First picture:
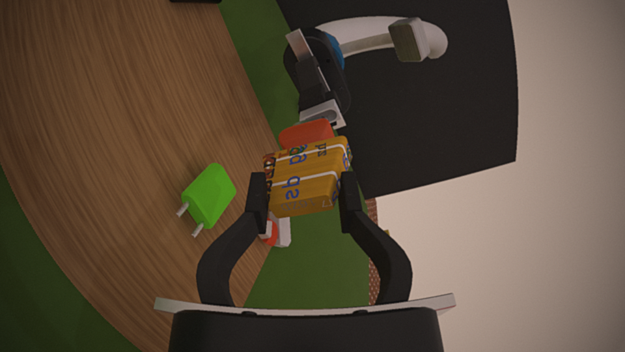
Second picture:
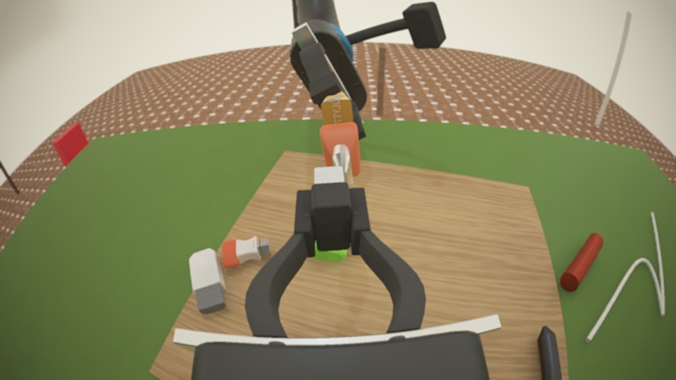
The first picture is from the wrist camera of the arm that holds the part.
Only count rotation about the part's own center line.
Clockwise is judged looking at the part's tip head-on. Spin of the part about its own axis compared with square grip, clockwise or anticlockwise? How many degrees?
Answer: 20° clockwise
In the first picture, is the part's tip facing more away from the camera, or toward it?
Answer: Away
